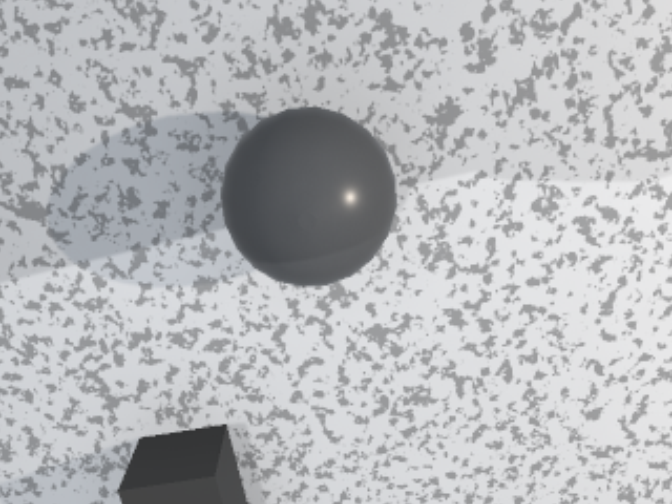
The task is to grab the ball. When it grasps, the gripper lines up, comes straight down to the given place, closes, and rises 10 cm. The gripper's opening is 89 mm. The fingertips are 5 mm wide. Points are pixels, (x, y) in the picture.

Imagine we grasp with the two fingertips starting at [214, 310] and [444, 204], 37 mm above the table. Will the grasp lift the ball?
No
